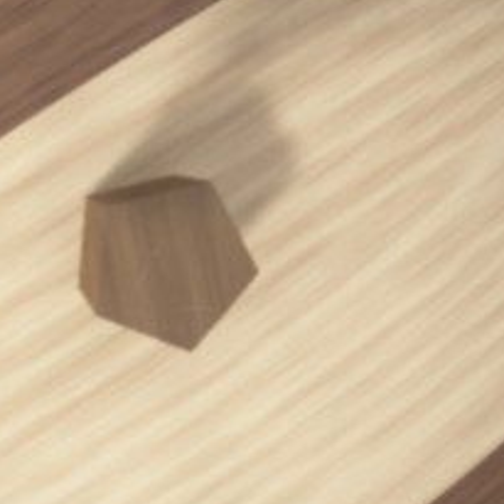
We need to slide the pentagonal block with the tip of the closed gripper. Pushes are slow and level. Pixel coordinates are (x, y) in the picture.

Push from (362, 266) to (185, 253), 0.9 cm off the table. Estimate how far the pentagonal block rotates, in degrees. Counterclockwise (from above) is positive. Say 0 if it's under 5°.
0
